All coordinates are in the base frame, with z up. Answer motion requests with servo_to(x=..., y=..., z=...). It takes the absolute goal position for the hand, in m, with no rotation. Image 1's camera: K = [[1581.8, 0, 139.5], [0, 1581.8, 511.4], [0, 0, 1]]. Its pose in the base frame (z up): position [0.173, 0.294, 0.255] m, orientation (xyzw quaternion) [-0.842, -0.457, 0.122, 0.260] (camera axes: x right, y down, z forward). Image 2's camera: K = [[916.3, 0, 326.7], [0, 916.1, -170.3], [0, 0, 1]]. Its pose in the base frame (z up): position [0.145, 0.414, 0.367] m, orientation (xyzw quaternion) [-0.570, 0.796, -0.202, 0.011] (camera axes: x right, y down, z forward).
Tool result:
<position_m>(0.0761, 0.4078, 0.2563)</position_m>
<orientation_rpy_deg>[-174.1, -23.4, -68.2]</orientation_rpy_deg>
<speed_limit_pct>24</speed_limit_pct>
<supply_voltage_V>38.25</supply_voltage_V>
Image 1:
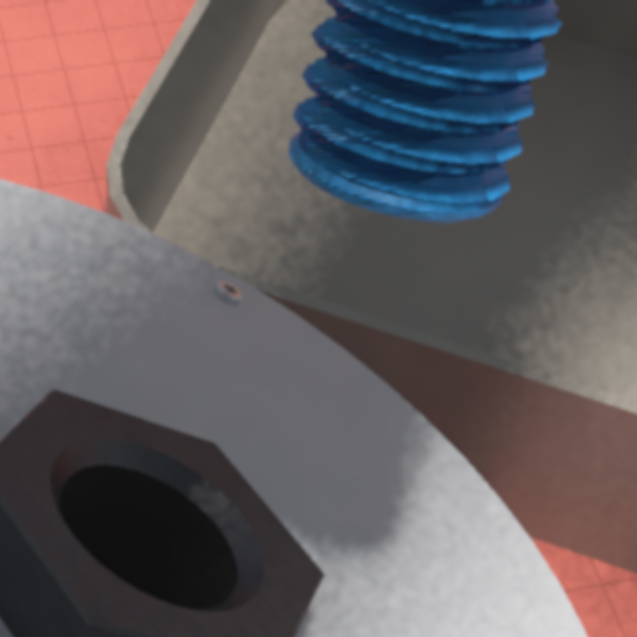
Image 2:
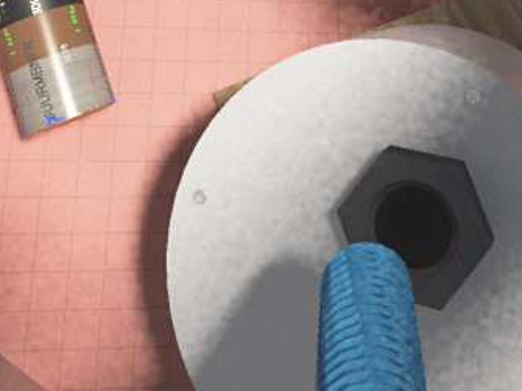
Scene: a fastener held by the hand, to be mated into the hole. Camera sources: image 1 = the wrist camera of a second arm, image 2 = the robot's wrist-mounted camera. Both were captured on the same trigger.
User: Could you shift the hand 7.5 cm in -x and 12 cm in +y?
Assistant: servo_to(x=0.0011, y=0.5278, z=0.2563)
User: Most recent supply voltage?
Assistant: 38.25 V
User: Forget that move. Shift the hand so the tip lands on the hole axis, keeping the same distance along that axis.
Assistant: servo_to(x=0.0764, y=0.4070, z=0.2568)
